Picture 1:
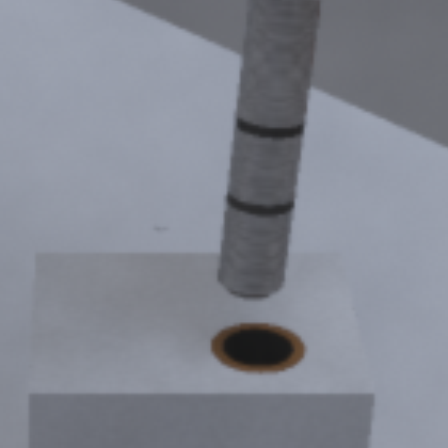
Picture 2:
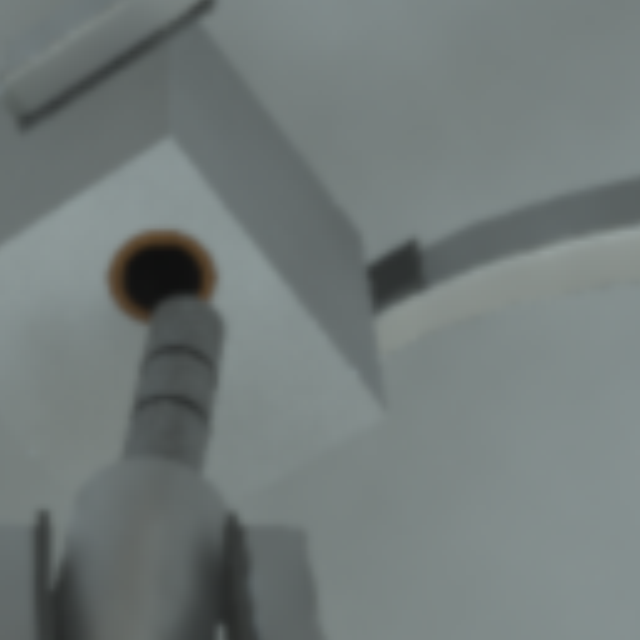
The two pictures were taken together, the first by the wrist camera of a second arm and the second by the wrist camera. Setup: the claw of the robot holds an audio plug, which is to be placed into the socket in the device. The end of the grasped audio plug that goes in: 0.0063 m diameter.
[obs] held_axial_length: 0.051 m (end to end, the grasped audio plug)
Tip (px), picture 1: [249, 289]
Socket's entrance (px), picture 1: [257, 347]
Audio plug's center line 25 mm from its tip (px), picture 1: [280, 35]
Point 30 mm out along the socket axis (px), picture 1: [276, 63]
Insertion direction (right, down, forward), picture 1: [0.00, 0.82, 0.57]
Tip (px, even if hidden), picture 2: [188, 324]
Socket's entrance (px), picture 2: [162, 278]
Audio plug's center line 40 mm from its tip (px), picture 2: [136, 604]
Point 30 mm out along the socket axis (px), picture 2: [164, 470]
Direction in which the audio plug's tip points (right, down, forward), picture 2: [0.17, -0.52, 0.83]
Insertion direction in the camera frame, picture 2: [0.07, -0.53, 0.84]
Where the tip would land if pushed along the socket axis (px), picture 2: [187, 279]
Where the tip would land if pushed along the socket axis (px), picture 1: [245, 356]
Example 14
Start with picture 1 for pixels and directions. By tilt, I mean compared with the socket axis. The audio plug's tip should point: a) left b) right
b
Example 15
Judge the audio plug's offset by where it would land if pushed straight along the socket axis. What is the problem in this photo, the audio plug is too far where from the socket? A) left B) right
A
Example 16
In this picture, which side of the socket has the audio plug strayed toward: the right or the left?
It has strayed toward the left.
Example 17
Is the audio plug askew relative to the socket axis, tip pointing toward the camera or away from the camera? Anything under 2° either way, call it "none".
Toward
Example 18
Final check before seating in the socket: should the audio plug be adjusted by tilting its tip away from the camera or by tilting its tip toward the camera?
It should be adjusted by tilting its tip 5° away from the camera.
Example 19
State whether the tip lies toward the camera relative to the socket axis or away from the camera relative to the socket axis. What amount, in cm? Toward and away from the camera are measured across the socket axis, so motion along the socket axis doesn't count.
Toward, 0.2 cm
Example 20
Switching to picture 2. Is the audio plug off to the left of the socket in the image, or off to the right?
It's off to the right.
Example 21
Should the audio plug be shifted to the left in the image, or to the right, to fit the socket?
It should be shifted to the left.
